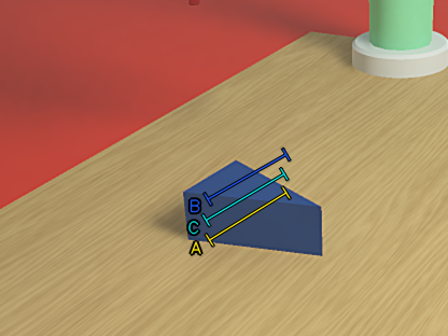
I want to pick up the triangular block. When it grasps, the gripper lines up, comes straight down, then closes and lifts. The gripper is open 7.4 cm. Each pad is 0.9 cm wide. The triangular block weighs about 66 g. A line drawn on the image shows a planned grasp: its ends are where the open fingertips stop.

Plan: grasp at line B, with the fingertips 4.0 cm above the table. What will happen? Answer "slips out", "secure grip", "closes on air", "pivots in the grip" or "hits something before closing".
closes on air
